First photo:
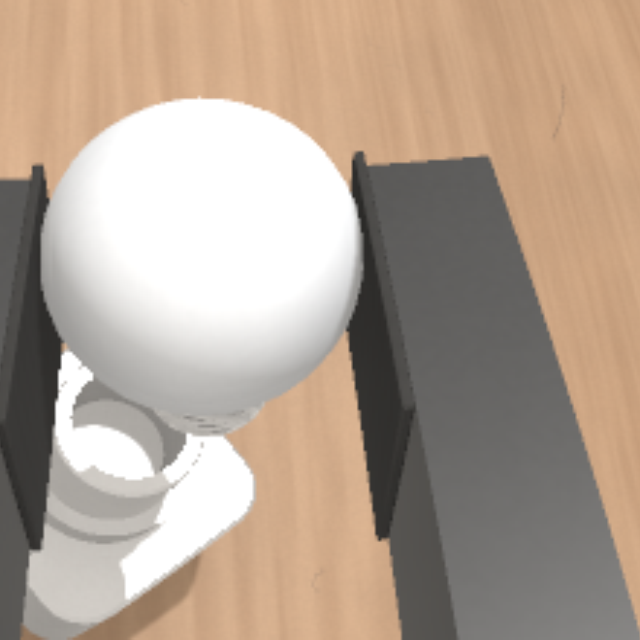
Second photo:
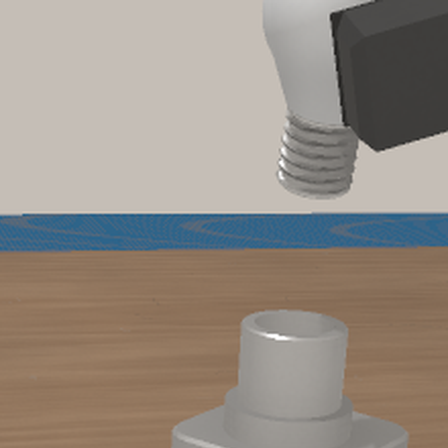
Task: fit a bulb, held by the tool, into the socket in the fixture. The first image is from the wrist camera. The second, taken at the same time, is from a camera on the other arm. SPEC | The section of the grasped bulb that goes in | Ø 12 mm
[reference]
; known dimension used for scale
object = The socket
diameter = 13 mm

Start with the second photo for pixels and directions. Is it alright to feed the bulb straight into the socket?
Not yet. Tilt the bulb's tail end 5 degrees left and 15 degrees away from the camera, pivoting on its lower end. Move the bulb 1 mm left and 3 mm toward the camera. Then guide it straight in.

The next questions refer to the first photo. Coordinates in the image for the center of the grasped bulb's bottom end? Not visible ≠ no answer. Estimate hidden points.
(207, 379)

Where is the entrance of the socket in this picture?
(130, 422)

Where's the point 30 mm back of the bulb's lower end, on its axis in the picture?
(200, 231)

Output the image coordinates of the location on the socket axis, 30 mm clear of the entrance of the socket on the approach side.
(201, 322)

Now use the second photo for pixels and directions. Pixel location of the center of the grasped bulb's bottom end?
(313, 183)

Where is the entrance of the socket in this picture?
(295, 323)

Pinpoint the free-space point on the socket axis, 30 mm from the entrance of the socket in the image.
(310, 127)

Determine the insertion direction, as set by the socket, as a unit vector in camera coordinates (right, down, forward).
[-0.05, 0.90, 0.43]

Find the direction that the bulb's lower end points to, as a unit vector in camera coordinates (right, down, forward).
[-0.12, 0.75, 0.65]

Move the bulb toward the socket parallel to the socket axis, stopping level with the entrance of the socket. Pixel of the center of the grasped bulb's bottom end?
(302, 318)

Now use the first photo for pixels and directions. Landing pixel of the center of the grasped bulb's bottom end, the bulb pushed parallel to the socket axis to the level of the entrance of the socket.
(155, 442)
